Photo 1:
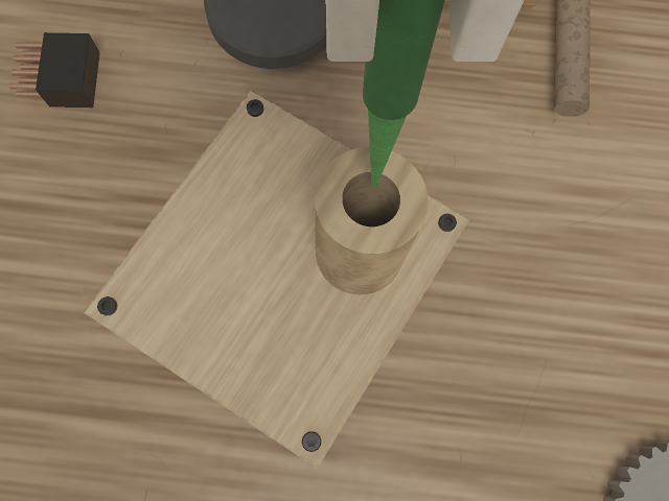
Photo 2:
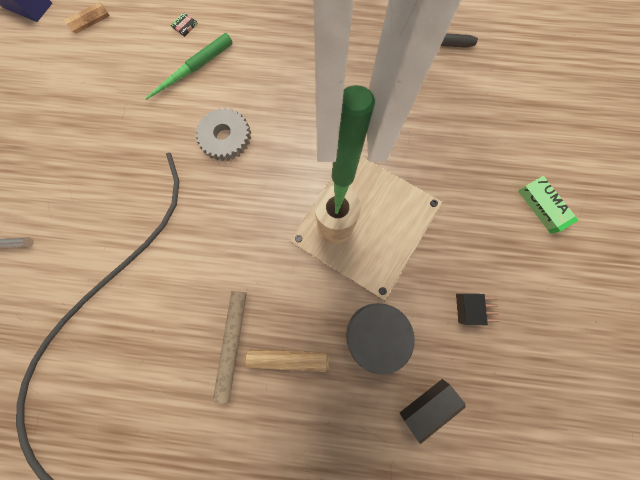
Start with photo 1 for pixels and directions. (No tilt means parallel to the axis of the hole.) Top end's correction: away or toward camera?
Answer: away
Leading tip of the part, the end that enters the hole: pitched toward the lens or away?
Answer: Away
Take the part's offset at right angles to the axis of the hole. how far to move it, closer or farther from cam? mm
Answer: closer, 3.9 mm
